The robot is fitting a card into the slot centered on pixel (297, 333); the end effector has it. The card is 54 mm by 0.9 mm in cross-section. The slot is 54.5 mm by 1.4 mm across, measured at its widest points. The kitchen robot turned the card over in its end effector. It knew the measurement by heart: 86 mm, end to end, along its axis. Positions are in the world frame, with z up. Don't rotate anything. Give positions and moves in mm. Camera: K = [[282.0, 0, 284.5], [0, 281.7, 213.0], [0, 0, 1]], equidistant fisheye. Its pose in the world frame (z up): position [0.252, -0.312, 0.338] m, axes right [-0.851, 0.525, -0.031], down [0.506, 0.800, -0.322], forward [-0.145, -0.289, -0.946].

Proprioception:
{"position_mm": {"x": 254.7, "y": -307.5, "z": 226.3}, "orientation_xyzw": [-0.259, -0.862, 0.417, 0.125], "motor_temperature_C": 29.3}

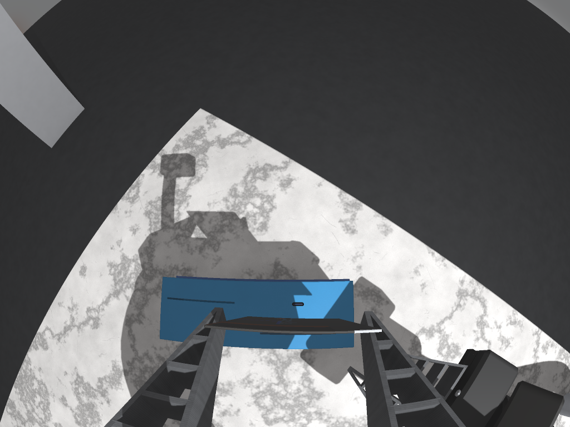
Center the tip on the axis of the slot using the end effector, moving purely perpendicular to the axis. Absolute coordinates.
{"x": 258.7, "y": -295.0, "z": 226.3}
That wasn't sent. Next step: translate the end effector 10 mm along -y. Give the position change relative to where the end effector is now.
{"x": 0.0, "y": -10.0, "z": 0.0}
